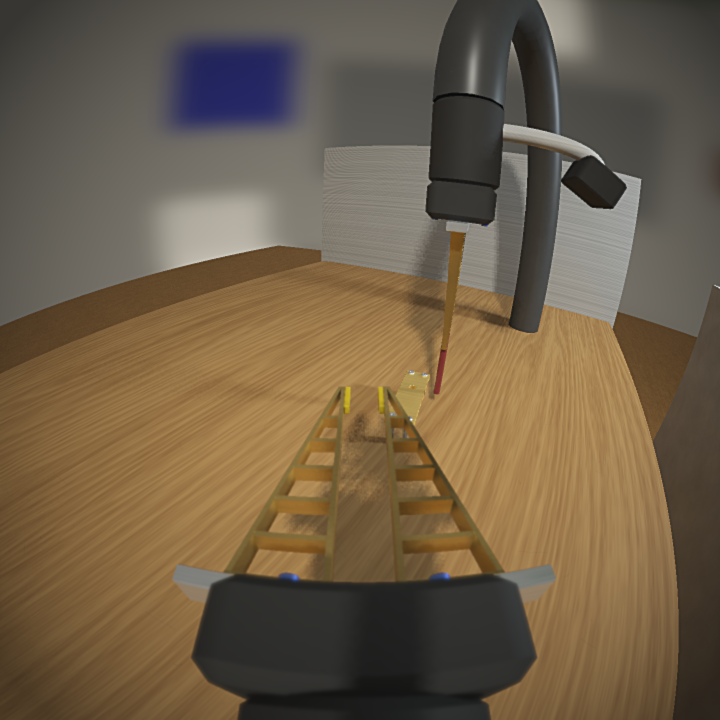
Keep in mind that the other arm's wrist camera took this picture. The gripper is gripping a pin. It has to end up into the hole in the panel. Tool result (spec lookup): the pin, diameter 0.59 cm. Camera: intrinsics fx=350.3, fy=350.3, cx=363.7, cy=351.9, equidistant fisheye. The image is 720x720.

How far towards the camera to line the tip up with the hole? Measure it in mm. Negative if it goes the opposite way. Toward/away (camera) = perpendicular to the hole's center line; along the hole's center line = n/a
-3.9

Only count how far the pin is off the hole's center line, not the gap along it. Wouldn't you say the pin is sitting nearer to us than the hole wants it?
Yes

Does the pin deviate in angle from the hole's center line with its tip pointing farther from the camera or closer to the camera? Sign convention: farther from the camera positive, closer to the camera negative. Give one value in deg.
0.0

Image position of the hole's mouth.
(412, 387)

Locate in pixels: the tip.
(436, 392)

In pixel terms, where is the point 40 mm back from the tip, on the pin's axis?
(443, 354)

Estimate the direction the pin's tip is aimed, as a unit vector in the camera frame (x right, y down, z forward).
[-0.05, 0.90, 0.43]

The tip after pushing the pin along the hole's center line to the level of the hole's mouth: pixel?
(436, 392)
